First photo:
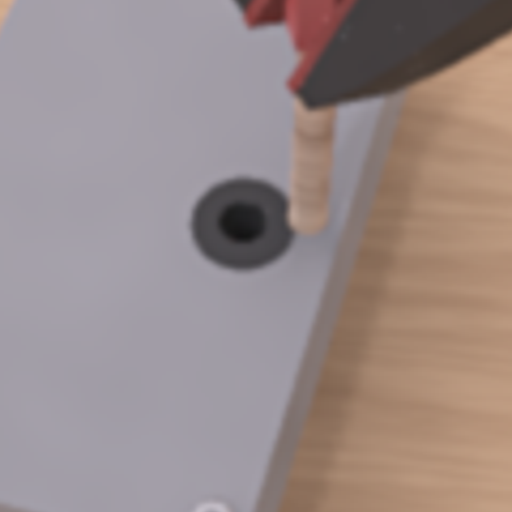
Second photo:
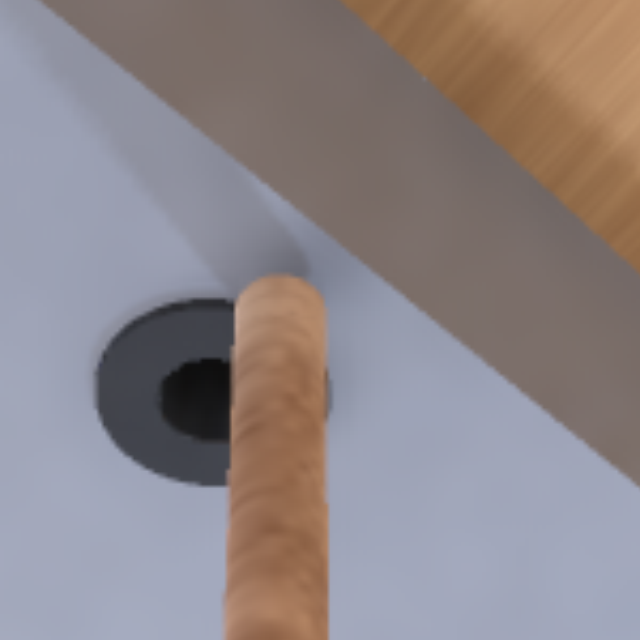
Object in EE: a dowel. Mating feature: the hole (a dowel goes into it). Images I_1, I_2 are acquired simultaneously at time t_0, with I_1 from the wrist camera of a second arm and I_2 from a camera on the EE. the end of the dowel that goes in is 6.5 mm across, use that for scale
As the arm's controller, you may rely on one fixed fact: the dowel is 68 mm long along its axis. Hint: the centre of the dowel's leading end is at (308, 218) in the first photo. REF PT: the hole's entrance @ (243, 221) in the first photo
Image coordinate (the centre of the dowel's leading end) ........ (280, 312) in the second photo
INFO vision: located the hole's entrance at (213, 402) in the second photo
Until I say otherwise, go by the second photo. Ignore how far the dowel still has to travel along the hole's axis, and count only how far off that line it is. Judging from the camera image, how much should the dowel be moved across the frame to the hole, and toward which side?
4.8 mm toward the left
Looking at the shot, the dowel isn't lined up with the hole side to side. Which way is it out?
Right
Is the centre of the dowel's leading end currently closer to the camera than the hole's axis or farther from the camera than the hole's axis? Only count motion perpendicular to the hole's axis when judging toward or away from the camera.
Closer
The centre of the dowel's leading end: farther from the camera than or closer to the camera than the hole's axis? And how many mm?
9.9 mm closer
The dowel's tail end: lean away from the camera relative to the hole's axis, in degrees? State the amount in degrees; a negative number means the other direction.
-2
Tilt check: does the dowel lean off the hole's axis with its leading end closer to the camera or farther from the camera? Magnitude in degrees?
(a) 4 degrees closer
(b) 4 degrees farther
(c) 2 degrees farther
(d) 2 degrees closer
c
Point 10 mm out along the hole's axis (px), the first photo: (241, 190)
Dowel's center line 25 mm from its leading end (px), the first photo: (313, 133)
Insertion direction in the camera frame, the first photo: [-0.01, 0.54, 0.84]
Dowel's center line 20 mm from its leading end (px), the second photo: (277, 509)
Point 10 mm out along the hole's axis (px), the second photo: (209, 497)
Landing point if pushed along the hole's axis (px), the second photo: (280, 300)
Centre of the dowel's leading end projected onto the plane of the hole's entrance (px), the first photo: (308, 222)
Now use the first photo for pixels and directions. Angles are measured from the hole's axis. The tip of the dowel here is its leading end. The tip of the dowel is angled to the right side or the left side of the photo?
It is angled to the left side.
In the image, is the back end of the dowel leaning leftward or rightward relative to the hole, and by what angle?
Rightward, 2°
